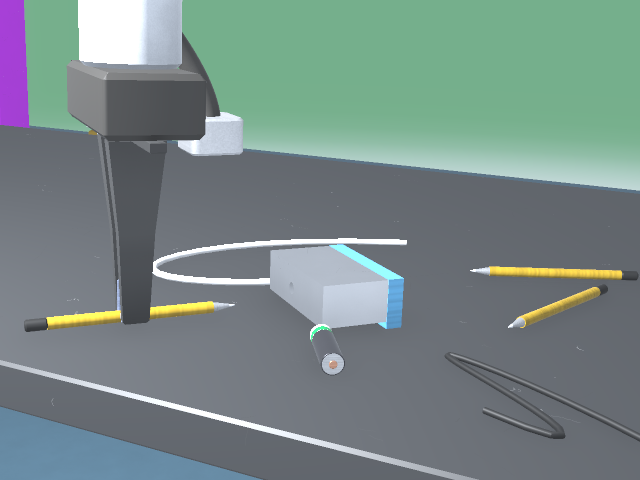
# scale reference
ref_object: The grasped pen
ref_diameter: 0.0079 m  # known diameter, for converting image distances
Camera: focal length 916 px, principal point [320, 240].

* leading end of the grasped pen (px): [234, 304]
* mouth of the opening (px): [291, 288]
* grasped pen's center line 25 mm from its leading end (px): [198, 308]
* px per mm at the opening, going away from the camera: 0.5
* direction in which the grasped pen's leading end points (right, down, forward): [0.91, -0.07, 0.40]
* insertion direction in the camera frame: [0.91, -0.07, 0.40]
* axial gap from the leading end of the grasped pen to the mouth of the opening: 41.7 mm
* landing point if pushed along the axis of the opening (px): [290, 299]
